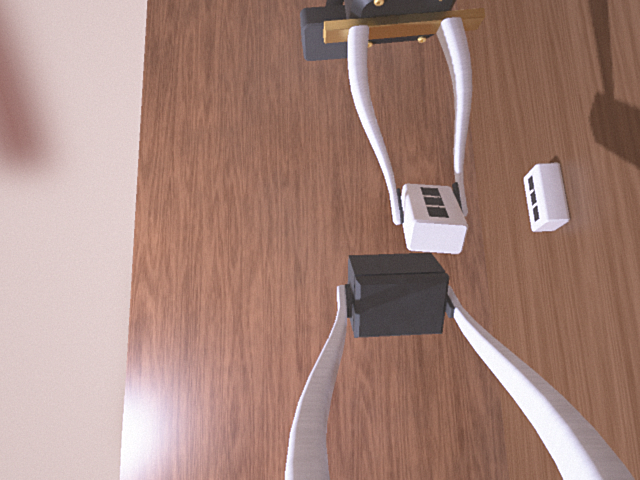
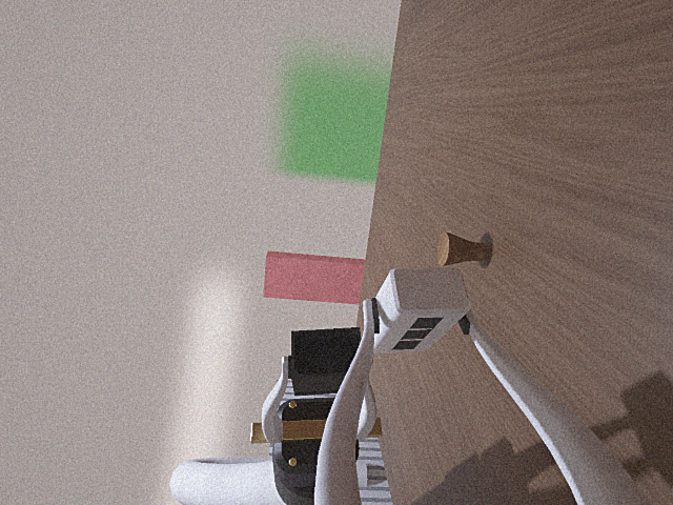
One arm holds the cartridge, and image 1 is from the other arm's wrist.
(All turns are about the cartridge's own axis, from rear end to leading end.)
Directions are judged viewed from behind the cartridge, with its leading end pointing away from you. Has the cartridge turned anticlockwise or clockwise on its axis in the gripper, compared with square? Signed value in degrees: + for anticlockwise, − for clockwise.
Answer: +6.4
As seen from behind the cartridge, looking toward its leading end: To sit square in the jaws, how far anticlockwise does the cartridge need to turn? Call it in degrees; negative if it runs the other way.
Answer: -6.4
